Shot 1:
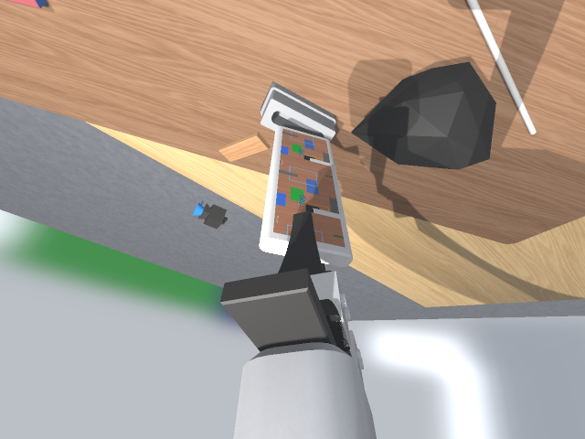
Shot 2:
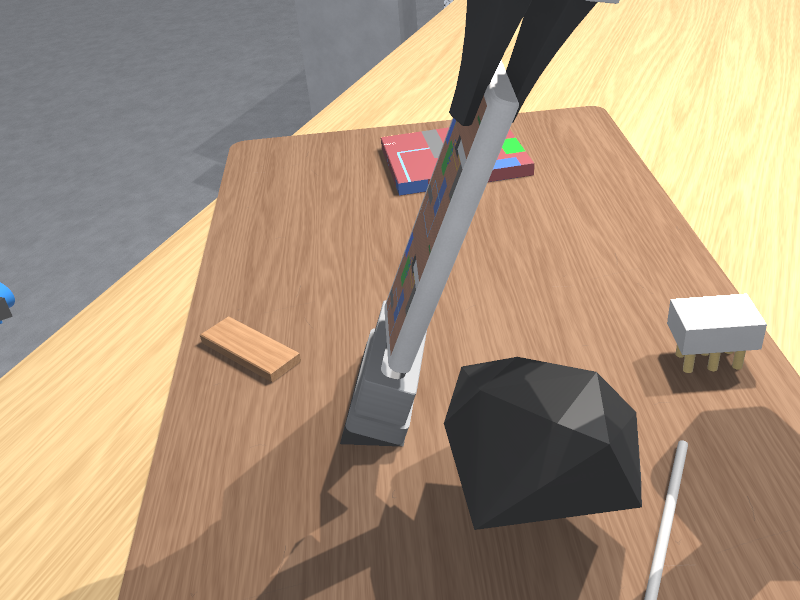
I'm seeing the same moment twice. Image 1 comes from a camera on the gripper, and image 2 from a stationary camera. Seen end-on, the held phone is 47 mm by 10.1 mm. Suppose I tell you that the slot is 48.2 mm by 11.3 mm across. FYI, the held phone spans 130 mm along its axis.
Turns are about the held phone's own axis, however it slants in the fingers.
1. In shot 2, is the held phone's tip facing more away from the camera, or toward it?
away
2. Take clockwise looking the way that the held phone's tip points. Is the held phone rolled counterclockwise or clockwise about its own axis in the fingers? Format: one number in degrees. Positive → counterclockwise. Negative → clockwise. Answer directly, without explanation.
-32
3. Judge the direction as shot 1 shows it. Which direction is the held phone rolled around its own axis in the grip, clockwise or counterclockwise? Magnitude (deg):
clockwise, 32 degrees
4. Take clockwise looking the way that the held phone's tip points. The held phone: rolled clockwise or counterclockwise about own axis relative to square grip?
clockwise
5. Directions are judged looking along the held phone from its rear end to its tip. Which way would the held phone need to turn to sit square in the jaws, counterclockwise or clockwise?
counterclockwise
